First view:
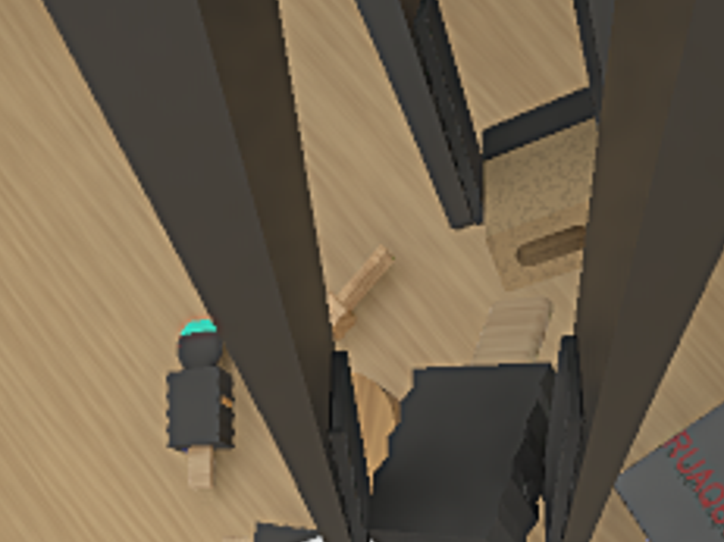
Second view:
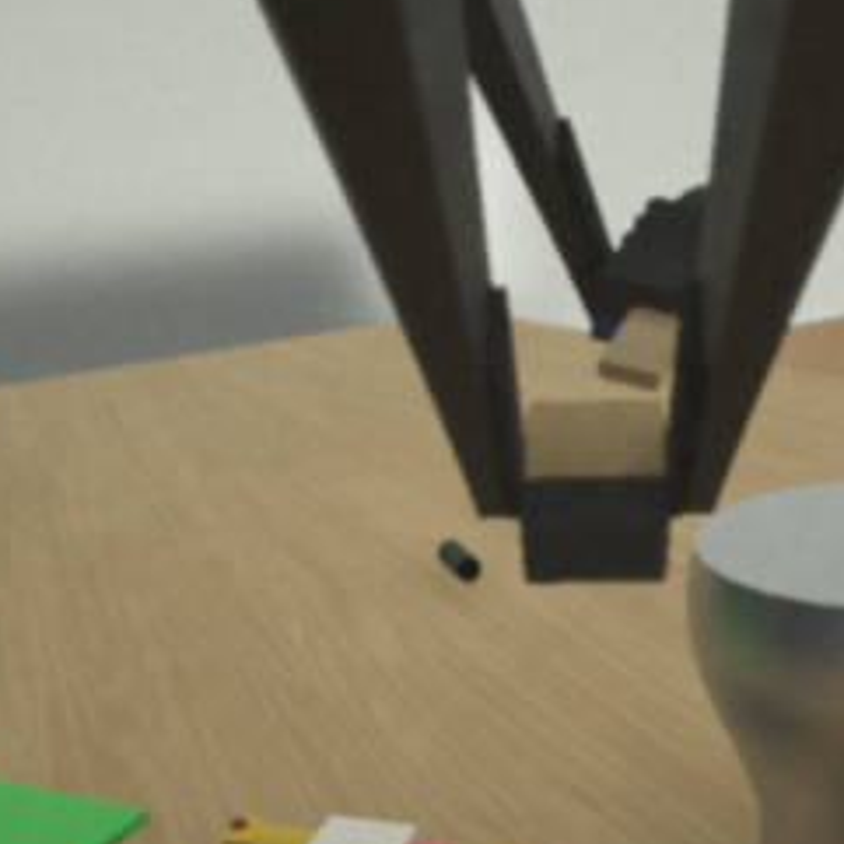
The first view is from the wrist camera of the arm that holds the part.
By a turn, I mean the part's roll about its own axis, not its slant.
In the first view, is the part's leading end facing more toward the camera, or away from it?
away
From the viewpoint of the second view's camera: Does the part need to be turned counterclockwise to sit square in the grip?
yes
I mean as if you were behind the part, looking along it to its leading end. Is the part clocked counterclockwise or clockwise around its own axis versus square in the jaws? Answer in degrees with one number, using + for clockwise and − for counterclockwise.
-24
